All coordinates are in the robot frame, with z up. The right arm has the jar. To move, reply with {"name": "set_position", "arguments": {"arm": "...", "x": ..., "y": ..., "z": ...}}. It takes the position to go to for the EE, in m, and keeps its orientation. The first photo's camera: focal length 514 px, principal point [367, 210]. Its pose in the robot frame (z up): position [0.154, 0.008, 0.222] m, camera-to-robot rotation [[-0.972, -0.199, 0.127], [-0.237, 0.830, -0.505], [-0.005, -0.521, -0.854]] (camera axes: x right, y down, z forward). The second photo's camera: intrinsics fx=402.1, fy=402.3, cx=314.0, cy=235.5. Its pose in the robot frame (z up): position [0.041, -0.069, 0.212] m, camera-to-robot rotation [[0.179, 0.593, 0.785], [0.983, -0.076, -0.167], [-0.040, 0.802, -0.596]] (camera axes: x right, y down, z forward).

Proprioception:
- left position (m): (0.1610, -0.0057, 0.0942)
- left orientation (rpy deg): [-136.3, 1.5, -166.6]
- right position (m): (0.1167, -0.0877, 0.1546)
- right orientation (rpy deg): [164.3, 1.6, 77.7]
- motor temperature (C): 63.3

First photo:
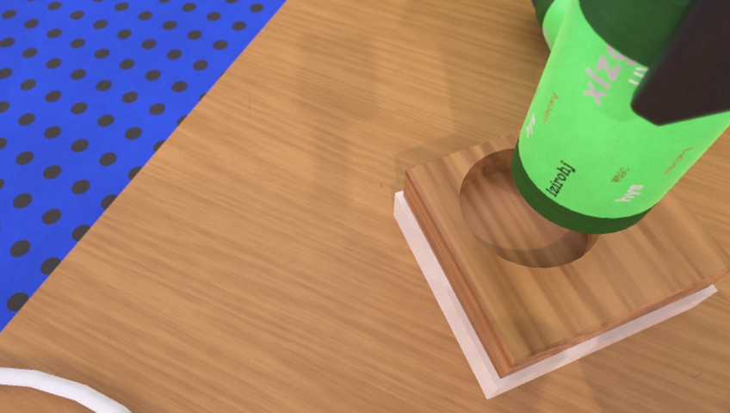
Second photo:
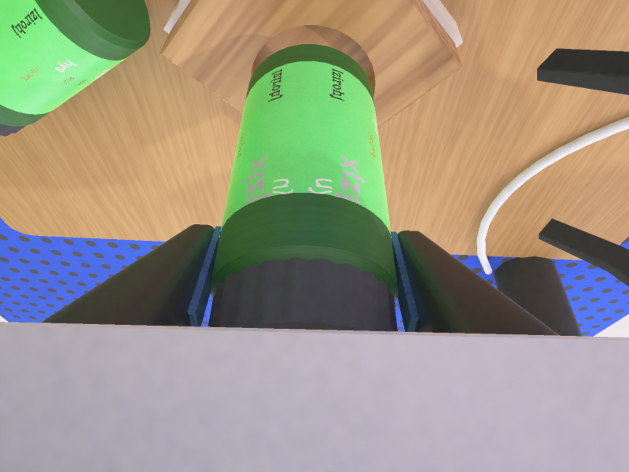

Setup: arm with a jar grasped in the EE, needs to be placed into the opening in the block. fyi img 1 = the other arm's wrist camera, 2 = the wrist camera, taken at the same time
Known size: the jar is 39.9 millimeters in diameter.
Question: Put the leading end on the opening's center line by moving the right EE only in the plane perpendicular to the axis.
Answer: {"name": "set_position", "arguments": {"arm": "right", "x": 0.1255, "y": -0.0894, "z": 0.1546}}
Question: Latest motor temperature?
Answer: 63.3 C
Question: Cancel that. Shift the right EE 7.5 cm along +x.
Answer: {"name": "set_position", "arguments": {"arm": "right", "x": 0.1917, "y": -0.0877, "z": 0.1546}}
